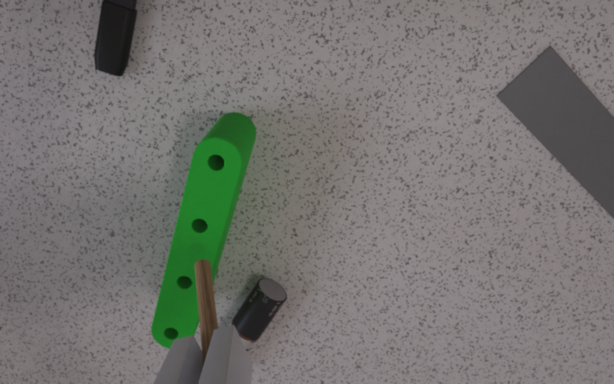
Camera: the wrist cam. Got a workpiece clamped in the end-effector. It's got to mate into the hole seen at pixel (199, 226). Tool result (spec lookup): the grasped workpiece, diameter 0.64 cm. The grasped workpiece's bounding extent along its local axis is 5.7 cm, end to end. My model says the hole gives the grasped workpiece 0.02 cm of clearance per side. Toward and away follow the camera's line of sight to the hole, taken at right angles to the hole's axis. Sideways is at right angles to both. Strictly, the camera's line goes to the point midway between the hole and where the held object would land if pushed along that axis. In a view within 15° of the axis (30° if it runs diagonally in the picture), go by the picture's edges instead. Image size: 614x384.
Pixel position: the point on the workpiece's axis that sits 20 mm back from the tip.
(206, 306)

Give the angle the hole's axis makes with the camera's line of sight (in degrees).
30 degrees

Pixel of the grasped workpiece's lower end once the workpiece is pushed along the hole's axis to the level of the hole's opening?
(209, 247)

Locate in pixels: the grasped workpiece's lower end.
(202, 264)

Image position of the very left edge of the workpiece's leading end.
(194, 263)

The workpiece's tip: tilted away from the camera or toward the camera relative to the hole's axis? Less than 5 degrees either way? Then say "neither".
toward

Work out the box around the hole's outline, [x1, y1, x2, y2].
[191, 219, 207, 233]

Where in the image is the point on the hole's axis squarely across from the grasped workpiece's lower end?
(191, 241)

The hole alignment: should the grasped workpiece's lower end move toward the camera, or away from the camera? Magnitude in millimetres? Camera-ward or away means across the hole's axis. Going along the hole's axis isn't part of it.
toward, 7.6 mm

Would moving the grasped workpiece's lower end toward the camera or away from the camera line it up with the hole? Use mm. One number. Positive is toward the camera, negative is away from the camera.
+7.6

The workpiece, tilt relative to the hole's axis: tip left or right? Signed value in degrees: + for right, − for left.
-24

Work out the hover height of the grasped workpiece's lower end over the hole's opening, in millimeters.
13.7 mm

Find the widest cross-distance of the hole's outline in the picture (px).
16 px

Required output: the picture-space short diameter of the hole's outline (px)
14 px

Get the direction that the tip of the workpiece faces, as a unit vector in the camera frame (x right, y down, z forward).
[-0.23, -0.71, 0.66]

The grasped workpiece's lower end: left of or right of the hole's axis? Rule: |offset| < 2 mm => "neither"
right

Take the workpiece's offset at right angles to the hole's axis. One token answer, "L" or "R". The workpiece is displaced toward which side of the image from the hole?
R
